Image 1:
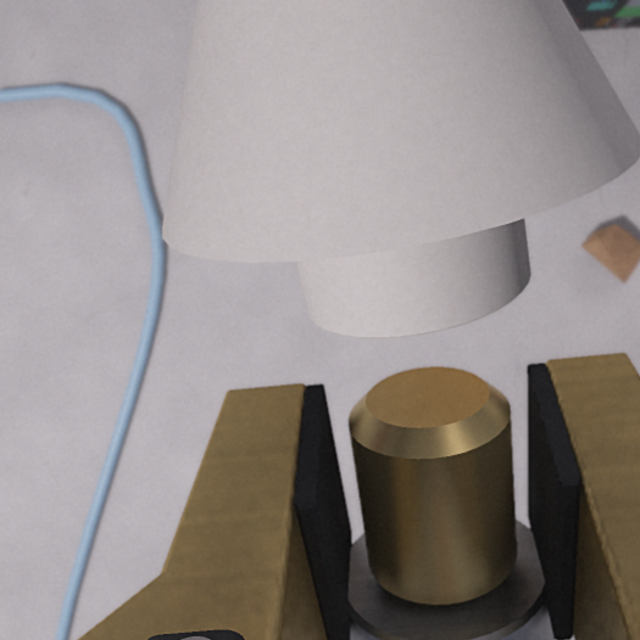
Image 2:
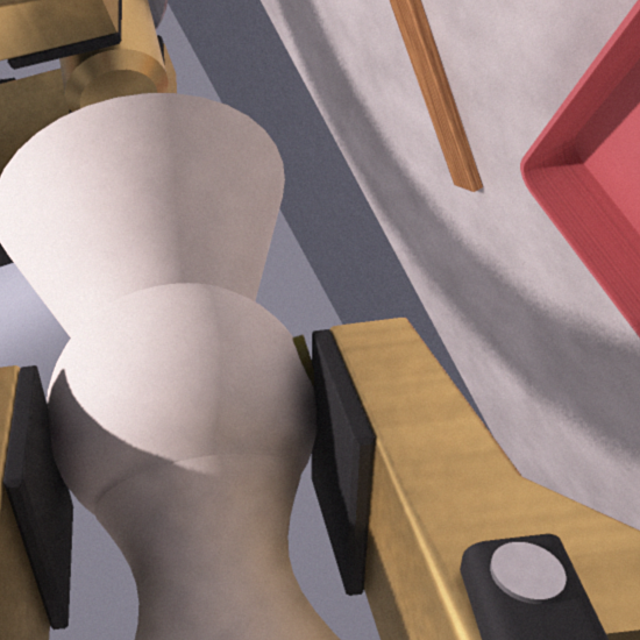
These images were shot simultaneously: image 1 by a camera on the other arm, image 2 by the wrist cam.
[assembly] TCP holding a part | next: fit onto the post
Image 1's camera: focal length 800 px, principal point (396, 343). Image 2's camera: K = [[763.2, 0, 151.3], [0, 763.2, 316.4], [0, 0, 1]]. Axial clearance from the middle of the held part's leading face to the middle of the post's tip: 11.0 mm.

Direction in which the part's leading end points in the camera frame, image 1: [0.18, 0.89, 0.42]
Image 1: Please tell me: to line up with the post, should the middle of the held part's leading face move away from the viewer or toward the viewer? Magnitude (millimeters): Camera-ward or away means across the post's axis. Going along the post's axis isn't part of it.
0.0 mm
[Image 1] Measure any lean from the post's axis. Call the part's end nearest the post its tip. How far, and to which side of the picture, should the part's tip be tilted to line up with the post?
4.6° to the left
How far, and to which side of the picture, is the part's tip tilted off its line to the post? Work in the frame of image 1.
4.6° to the right
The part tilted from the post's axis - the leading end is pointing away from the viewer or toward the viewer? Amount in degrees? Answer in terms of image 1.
Toward, 0.6°
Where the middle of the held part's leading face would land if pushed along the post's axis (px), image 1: (428, 395)
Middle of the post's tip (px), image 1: (427, 395)
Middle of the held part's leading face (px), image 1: (418, 290)
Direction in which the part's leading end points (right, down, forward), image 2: [-0.16, -0.82, 0.55]
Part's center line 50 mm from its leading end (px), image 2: (193, 475)
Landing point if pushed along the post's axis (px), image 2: (119, 100)
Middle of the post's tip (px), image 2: (118, 100)
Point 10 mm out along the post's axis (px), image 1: (418, 300)
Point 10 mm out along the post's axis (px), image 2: (129, 149)
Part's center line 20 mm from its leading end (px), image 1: (376, 62)
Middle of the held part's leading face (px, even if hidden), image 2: (130, 155)
